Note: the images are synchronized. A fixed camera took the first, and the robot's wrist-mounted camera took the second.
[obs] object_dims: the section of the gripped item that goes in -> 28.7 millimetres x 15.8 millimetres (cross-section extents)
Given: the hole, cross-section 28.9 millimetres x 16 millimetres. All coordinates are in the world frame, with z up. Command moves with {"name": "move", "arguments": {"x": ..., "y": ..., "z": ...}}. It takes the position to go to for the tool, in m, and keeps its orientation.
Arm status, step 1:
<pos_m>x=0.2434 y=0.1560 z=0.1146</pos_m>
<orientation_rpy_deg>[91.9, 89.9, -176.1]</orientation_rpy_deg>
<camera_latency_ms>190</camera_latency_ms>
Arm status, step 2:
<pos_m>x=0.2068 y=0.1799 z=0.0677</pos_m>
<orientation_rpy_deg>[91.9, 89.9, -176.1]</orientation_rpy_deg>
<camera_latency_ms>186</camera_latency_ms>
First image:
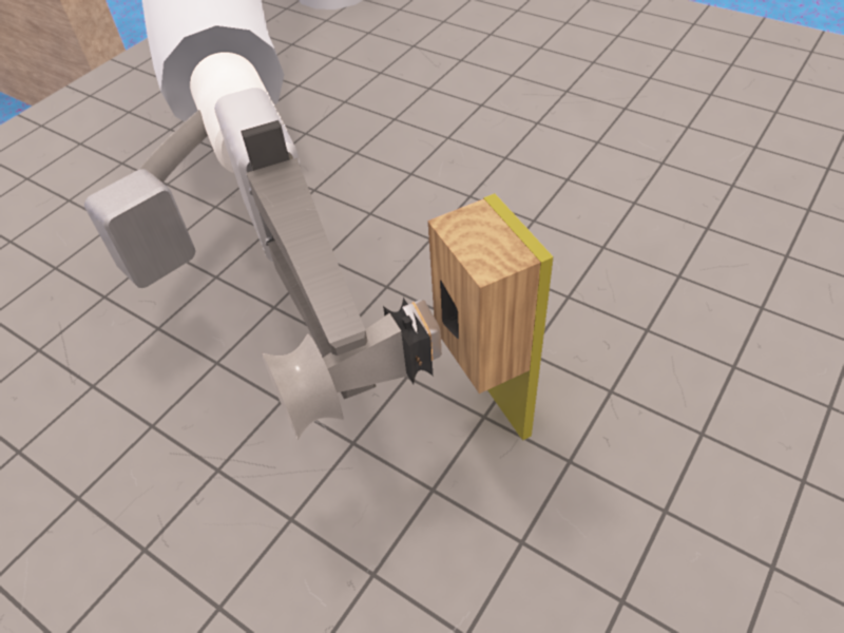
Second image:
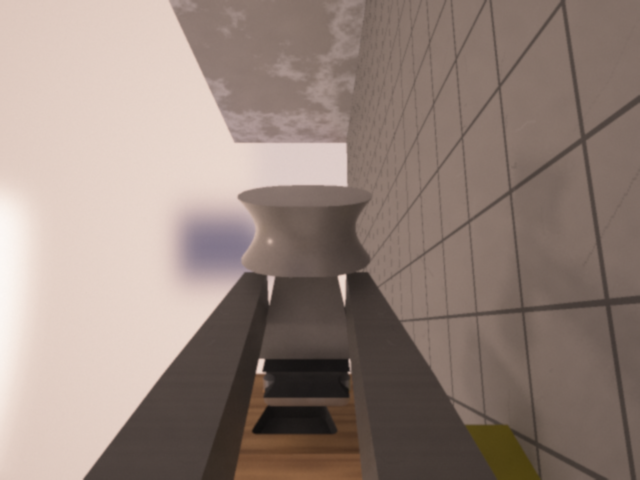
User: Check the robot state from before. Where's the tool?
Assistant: x=0.2068 y=0.1799 z=0.0677

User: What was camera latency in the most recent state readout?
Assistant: 186 ms
